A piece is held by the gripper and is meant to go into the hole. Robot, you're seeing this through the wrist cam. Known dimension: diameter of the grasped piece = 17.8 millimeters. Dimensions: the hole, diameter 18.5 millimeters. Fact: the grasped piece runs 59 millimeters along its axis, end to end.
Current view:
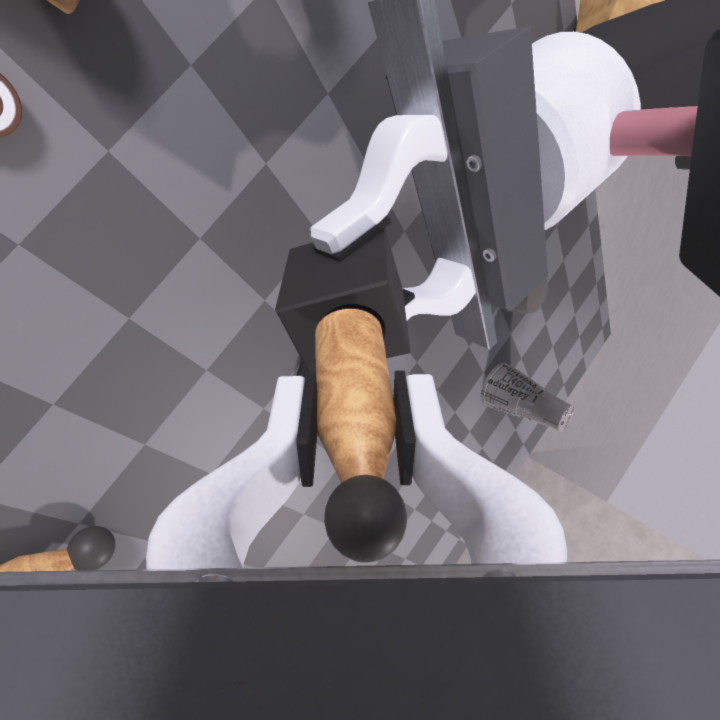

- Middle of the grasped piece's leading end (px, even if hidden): [348, 332]
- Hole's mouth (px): [353, 330]
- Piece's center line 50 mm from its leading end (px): [365, 513]
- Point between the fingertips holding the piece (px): [355, 392]
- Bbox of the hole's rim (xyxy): [320, 304, 385, 355]
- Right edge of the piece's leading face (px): [379, 331]
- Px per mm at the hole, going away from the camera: 2.8
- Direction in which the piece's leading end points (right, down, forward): [-0.08, -0.74, 0.66]
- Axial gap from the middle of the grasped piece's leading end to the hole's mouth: 5.5 mm
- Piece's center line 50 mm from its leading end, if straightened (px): [342, 501]
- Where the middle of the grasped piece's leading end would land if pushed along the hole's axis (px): [348, 320]
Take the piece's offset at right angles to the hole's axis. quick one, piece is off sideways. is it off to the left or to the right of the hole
to the left
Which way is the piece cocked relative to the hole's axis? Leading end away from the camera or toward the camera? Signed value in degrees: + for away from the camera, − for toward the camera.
-6
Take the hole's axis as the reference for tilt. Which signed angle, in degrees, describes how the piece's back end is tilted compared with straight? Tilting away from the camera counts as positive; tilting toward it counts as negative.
+6°
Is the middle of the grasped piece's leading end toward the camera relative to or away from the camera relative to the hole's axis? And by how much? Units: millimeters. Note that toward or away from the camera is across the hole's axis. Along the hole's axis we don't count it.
Toward, 3.7 mm
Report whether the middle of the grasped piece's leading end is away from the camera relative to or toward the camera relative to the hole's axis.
Toward
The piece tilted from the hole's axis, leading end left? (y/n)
Yes
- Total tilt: 8°
